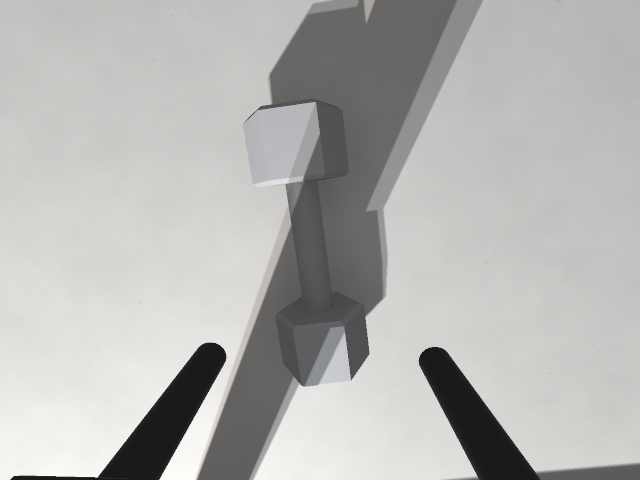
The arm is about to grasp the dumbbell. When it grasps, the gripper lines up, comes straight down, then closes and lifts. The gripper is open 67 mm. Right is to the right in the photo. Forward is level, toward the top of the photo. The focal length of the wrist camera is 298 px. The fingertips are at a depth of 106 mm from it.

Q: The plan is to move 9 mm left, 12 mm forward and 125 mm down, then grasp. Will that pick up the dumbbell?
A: No.

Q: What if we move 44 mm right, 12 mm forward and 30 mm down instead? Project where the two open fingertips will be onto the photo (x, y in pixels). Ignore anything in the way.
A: [345, 292] and [497, 294]

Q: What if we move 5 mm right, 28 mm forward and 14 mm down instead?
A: [248, 267] and [422, 270]

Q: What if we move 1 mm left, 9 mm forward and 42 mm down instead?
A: [253, 288] and [390, 290]
